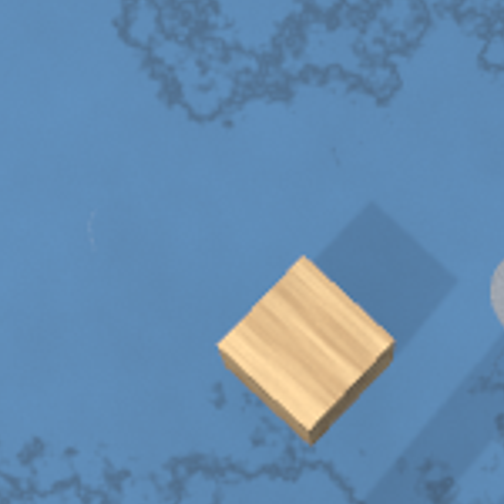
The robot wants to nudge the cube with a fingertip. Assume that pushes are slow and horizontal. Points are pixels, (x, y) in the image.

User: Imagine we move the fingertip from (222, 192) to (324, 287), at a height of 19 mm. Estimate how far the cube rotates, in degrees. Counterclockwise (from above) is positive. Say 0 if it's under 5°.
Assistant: -38
